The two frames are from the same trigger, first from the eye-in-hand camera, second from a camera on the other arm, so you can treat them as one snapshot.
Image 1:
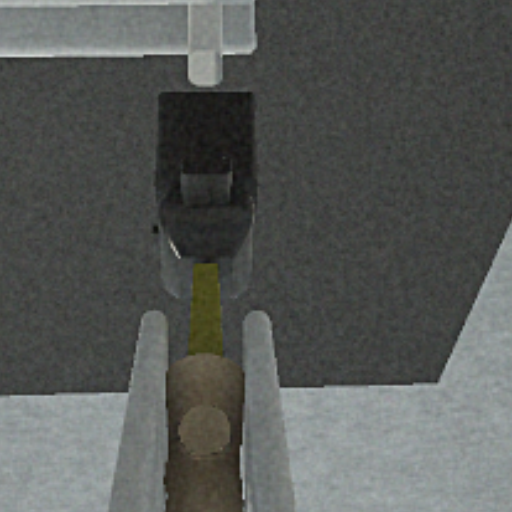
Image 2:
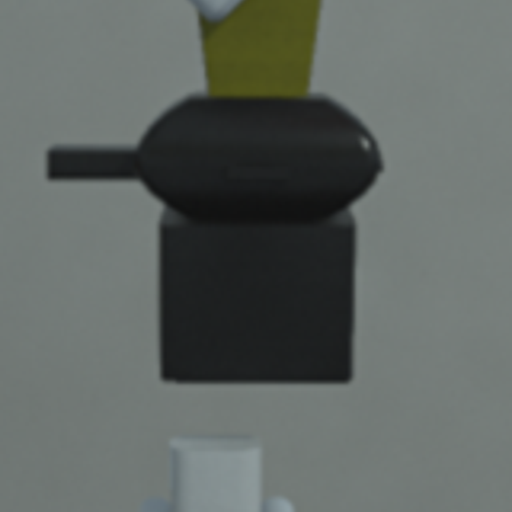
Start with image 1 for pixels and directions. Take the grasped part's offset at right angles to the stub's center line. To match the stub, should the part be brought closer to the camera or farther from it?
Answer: Closer

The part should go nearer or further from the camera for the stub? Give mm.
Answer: Nearer, 3.4 mm.
